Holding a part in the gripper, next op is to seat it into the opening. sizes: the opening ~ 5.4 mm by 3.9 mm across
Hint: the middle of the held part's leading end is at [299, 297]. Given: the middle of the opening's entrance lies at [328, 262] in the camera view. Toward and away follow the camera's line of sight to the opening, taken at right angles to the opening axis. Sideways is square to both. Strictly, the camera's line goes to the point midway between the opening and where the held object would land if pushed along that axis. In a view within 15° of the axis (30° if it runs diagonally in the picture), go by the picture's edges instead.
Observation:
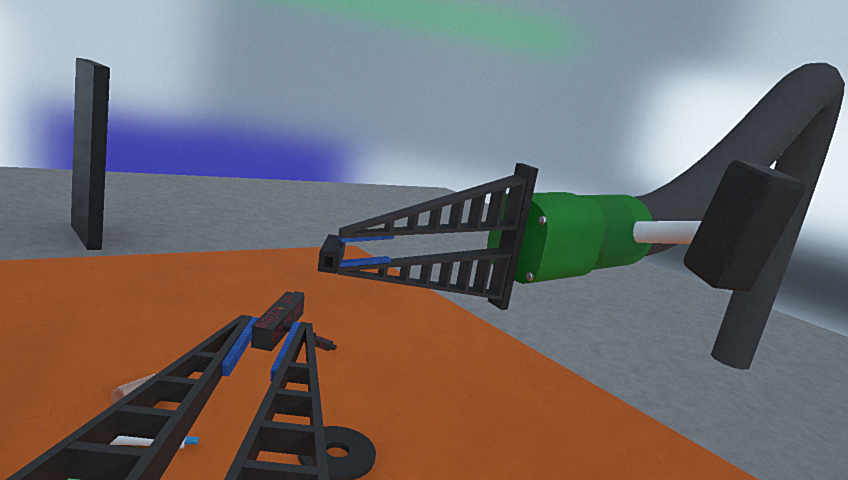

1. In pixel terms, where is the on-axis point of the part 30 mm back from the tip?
[265, 334]
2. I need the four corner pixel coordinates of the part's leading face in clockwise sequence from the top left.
[295, 290], [304, 292], [303, 304], [294, 302]
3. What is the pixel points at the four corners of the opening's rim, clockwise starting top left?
[324, 255], [333, 257], [332, 268], [323, 267]
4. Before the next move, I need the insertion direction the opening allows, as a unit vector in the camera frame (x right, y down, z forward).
[0.00, -0.31, 0.95]
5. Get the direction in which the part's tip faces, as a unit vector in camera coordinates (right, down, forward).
[0.15, -0.29, 0.95]
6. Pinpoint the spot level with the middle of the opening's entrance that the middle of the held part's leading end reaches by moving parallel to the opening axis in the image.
[321, 254]
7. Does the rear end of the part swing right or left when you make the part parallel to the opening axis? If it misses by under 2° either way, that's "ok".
right
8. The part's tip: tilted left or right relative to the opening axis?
right
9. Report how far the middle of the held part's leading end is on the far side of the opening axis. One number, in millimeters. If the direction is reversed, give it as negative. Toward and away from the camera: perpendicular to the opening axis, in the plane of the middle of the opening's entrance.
-2.1
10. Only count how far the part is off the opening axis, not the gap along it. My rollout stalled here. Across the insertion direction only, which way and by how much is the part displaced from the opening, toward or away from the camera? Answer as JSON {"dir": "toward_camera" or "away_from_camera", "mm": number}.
{"dir": "toward_camera", "mm": 2.1}
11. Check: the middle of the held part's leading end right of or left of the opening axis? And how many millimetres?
left, 4.1 mm
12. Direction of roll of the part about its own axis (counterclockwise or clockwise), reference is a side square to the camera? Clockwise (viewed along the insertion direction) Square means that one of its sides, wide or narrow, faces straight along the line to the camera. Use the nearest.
counterclockwise
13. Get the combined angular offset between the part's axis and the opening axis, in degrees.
8°
